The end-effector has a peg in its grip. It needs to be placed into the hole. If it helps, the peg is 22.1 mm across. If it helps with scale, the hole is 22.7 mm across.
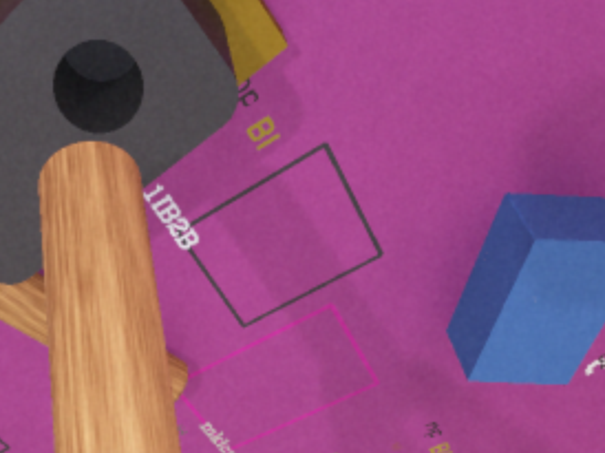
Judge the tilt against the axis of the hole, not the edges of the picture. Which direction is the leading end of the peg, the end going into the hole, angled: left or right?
left

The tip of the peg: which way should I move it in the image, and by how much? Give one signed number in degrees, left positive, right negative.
-7°

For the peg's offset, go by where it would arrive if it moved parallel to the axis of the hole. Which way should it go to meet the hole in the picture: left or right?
Right

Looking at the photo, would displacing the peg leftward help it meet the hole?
No

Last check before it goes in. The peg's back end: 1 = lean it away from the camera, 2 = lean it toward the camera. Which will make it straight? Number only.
2

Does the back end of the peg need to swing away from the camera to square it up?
No

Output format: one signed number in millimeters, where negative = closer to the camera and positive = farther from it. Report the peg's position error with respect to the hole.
2
